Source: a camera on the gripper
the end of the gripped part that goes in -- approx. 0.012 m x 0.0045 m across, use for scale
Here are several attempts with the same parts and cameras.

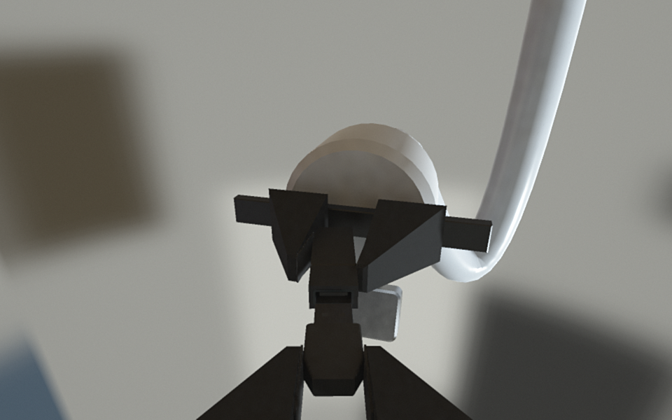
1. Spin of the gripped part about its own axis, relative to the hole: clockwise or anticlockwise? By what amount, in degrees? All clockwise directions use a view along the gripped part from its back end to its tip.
0°

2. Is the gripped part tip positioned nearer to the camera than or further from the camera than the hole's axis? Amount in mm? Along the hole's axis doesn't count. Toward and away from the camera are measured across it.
0.0 mm

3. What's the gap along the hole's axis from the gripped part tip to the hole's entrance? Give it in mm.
6.1 mm

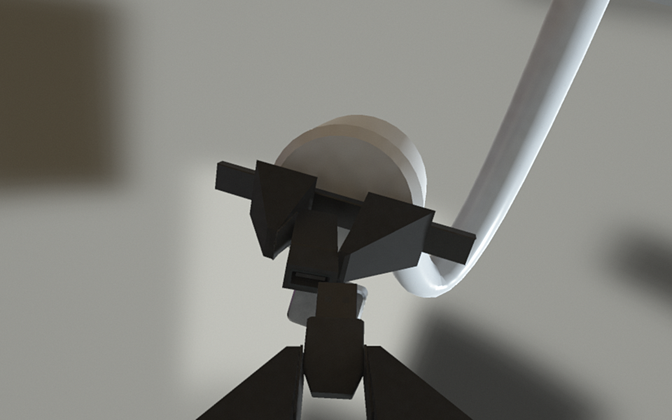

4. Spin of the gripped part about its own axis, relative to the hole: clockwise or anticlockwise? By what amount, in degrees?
anticlockwise, 12°

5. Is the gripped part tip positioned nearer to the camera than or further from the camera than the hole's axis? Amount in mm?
nearer, 2.1 mm

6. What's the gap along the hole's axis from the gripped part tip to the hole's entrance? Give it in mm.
5.5 mm

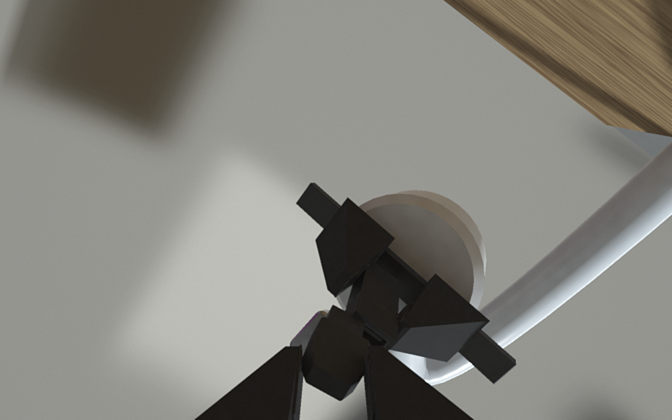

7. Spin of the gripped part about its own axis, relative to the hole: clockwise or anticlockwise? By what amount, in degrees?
anticlockwise, 9°

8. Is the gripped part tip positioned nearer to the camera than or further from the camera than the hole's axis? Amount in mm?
nearer, 4.4 mm

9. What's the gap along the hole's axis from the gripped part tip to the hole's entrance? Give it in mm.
0.2 mm

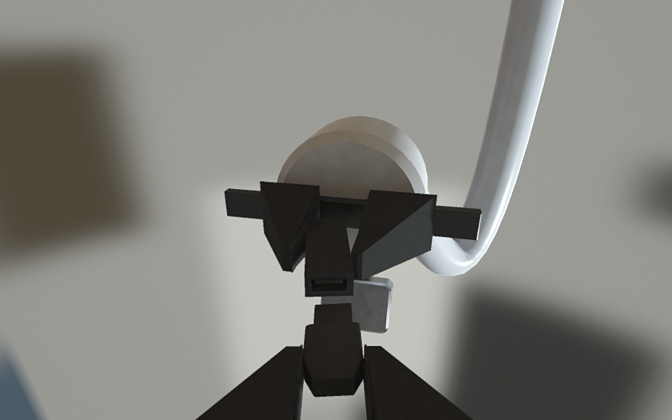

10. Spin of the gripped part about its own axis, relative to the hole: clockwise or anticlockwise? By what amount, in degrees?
anticlockwise, 3°

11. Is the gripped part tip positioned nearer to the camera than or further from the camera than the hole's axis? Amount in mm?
further, 3.3 mm

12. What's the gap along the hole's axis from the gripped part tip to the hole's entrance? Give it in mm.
8.8 mm
